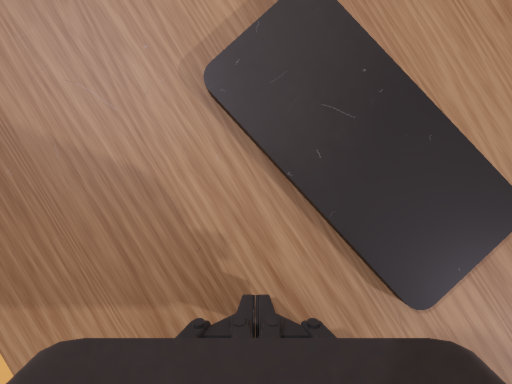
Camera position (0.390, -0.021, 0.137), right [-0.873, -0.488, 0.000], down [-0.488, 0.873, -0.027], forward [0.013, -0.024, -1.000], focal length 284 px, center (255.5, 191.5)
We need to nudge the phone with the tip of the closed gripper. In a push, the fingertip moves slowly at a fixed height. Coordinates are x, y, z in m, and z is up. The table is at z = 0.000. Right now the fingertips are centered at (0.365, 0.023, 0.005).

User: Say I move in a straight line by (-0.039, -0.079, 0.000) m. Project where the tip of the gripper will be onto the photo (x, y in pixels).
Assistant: (411, 202)

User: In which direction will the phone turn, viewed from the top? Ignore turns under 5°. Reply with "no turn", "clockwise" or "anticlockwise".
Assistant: anticlockwise

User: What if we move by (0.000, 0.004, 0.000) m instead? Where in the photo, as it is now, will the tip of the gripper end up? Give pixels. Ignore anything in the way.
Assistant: (252, 317)

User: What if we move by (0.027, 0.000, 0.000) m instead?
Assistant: (204, 281)
